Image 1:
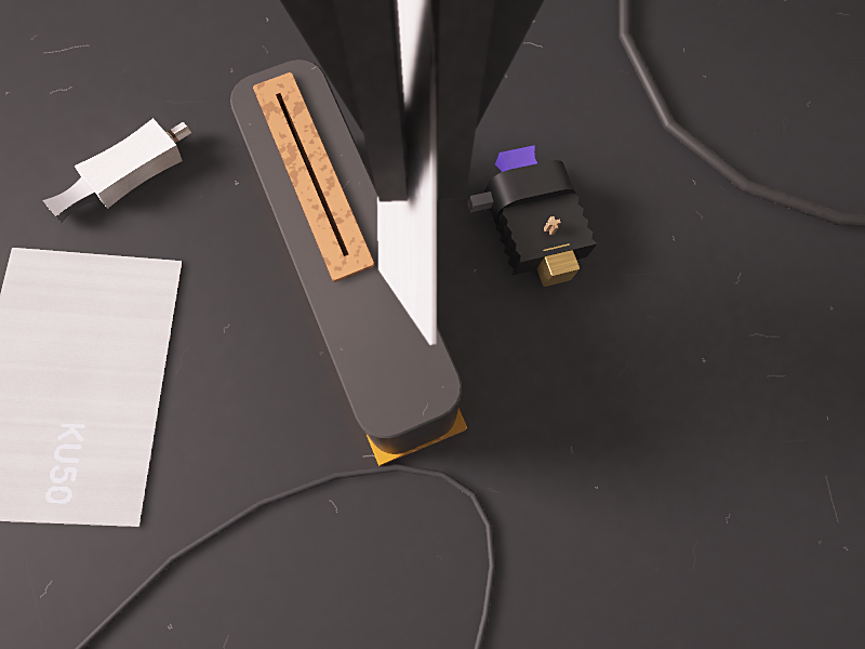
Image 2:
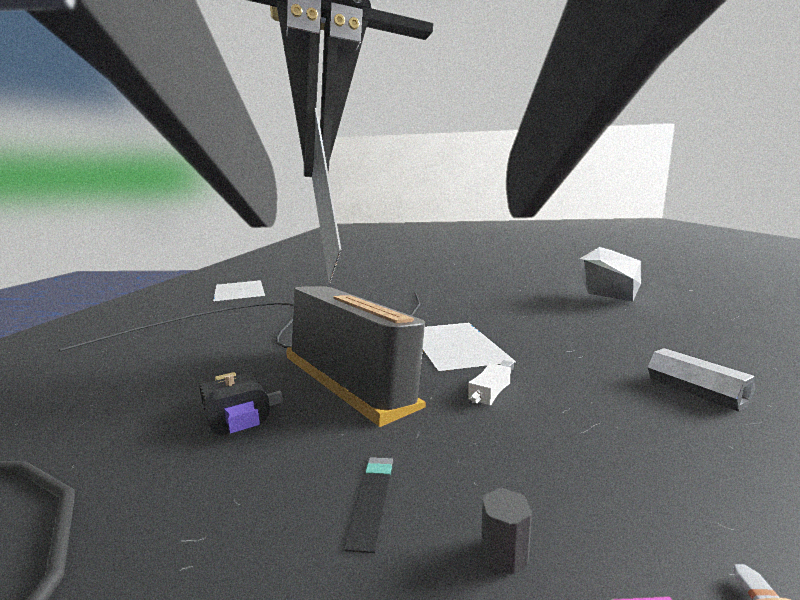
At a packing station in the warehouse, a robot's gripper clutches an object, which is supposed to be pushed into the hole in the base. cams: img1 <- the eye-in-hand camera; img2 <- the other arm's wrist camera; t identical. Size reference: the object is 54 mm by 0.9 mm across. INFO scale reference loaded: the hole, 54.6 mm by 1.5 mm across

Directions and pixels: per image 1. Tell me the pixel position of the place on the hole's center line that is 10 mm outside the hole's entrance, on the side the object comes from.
[304, 153]
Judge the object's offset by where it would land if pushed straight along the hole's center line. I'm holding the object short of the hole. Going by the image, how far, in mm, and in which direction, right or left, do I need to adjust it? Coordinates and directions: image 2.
21.6 mm, right
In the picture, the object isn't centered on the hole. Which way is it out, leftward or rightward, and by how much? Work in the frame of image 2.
Leftward, 21.6 mm
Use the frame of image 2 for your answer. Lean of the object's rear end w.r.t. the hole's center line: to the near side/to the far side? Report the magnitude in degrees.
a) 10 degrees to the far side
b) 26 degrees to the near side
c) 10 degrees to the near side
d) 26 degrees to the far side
d
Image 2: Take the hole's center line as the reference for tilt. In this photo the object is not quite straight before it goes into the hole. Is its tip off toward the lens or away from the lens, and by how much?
Toward the lens, 26°
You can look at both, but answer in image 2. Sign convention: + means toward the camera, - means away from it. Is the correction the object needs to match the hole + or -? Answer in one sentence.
The correction is +.
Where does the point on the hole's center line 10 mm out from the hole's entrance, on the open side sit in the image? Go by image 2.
[371, 289]
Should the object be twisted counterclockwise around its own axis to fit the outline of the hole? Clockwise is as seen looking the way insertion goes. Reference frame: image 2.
Yes
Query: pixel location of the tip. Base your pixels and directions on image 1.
[378, 162]
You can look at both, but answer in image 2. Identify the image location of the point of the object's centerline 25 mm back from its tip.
[327, 228]
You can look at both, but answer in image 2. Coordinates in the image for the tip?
[334, 268]
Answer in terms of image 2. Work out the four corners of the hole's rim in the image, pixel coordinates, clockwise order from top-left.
[345, 297], [347, 297], [399, 316], [396, 316]
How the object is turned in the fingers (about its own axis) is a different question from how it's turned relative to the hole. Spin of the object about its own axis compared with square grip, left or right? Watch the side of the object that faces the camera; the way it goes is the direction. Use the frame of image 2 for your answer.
Left
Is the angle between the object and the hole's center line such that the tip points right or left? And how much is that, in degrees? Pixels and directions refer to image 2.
13 degrees right
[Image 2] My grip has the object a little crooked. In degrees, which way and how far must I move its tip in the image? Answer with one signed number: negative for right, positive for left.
13°
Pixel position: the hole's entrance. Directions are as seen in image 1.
[311, 171]
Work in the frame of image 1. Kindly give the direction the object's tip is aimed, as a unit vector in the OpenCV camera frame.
[-0.16, -0.20, 0.97]
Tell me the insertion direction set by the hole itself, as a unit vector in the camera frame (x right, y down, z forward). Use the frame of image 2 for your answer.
[-0.08, 0.98, 0.17]
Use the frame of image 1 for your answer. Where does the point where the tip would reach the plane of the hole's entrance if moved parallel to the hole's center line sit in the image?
[384, 197]
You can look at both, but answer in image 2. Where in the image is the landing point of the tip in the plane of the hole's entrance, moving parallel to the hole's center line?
[332, 302]
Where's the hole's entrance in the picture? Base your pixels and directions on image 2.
[370, 306]
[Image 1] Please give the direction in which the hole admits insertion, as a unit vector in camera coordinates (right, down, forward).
[0.00, 0.27, 0.96]
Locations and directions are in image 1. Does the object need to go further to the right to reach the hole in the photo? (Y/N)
N
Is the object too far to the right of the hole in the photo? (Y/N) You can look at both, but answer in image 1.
Y
